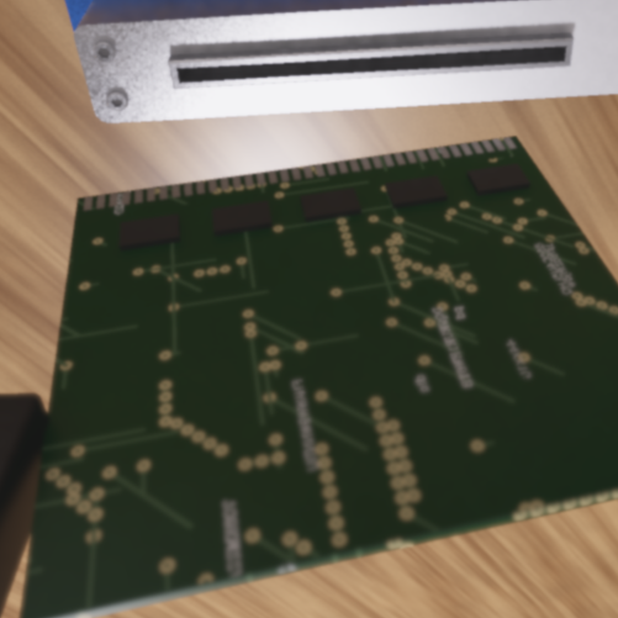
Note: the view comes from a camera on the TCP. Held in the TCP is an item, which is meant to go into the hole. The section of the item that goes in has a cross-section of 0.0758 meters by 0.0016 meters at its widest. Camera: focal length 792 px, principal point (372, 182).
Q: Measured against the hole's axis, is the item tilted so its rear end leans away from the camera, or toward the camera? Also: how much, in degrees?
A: 0°
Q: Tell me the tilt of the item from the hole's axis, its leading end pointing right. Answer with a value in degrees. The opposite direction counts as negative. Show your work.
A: Leading end at (306, 168)
50 mm back along its center line: (368, 394)
If it were straight, that would be at (299, 404)
The difference has a component of 69.0 px right
At about 8.24 px/mm, that's 69.0 / 8.24 = 8.4 mm
Its rear end leans asin(8.4 / 50) = 10° that way, so its leading end points left
Answer: -10
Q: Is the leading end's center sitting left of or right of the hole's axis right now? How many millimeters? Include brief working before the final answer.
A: Leading end at (306, 168), hole at (372, 64)
Gap along the axis ≈ 29.5 mm
Pushed straight in, it lands at (309, 85)
Its miss has a component of 63.7 px left
Scale that way ≈ 4.98 px/mm
Offset = 63.7 / 4.98 = 12.8 mm
Answer: 12.8 mm left
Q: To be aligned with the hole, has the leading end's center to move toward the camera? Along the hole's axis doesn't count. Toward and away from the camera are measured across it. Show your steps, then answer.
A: Leading end at (306, 168), hole at (372, 64)
Gap along the axis ≈ 29.5 mm
Pushed straight in, it lands at (309, 85)
Its miss has a component of 18.4 px away from the camera
Scale that way ≈ 4.43 px/mm
Offset = 18.4 / 4.43 = 4.2 mm
Answer: Yes
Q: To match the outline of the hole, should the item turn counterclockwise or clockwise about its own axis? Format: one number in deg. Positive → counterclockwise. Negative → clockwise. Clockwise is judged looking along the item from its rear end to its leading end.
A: 1
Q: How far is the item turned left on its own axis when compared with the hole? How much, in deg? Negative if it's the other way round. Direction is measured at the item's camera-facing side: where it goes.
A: -1
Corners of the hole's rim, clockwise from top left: (176, 68), (566, 45), (564, 61), (179, 83)
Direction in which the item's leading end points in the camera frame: [-0.22, -0.57, 0.80]
